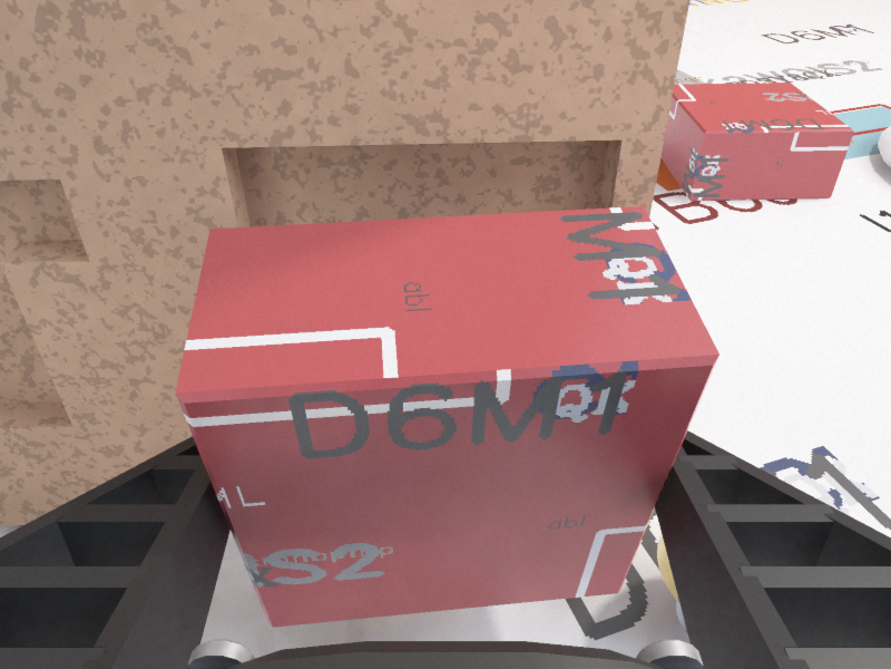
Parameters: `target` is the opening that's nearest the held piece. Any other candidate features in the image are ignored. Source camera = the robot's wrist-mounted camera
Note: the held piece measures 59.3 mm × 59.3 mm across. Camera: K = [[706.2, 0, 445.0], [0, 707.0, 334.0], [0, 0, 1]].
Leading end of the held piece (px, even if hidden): (432,360)
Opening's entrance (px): (427,308)
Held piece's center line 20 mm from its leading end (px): (444,460)
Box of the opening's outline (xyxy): [221, 140, 622, 436]
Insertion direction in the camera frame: [-0.04, -0.60, 0.80]
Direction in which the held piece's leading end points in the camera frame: [-0.10, -0.71, 0.70]
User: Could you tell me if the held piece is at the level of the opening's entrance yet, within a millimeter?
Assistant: No
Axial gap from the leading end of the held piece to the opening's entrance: 14.5 mm
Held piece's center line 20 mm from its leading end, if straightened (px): (435,447)
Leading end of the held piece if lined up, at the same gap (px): (428,358)
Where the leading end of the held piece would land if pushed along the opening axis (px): (430,310)
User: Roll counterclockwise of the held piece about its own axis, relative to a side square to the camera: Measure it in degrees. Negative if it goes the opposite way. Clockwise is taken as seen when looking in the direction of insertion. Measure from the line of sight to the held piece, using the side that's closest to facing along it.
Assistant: -4.7
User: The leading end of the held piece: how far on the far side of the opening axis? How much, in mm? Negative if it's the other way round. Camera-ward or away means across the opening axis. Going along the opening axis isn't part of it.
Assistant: 0.4
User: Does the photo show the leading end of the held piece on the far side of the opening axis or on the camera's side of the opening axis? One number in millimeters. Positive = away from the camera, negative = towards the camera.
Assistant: 0.4
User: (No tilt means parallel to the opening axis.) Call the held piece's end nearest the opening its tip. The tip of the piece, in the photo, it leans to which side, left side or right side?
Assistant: left
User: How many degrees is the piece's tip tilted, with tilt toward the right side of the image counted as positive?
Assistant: -3.8°
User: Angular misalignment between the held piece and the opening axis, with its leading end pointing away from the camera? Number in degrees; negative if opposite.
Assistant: -8.6
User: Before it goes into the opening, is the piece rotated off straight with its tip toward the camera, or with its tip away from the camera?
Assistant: It's rotated with its tip toward the camera.
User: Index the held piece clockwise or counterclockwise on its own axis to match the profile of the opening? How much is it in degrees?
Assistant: 0.4° counterclockwise
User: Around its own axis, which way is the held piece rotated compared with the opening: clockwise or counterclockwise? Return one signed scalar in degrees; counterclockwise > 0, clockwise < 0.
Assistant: -0.4
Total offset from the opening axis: 0.6 mm
